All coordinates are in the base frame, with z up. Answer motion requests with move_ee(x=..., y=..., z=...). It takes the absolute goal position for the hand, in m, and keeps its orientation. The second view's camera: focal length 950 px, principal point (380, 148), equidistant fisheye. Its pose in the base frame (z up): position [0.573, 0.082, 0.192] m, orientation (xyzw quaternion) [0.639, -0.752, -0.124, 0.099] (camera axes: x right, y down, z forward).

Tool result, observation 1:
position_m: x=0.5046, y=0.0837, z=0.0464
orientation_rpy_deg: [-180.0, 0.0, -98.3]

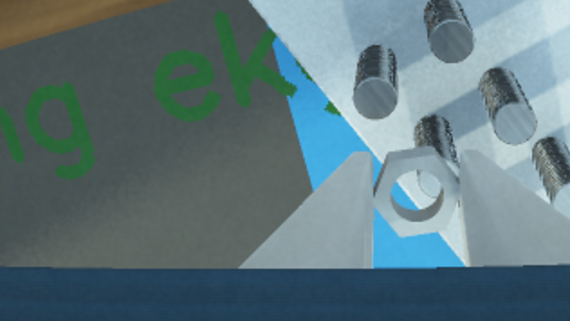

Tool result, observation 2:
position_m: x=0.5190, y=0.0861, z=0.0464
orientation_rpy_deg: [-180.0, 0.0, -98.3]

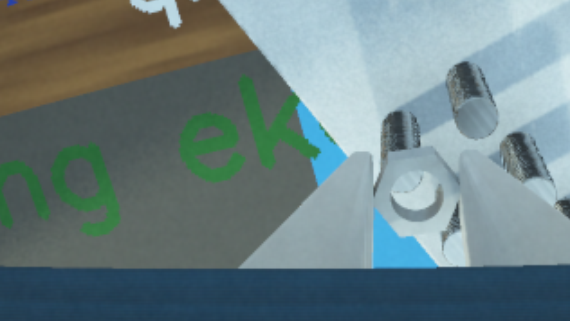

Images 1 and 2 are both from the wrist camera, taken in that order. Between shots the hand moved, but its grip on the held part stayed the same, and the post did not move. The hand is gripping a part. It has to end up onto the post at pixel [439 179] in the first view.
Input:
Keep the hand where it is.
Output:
move_ee(x=0.5190, y=0.0861, z=0.0464)
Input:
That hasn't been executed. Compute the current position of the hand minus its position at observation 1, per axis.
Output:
x=0.0144, y=0.0024, z=0.0000
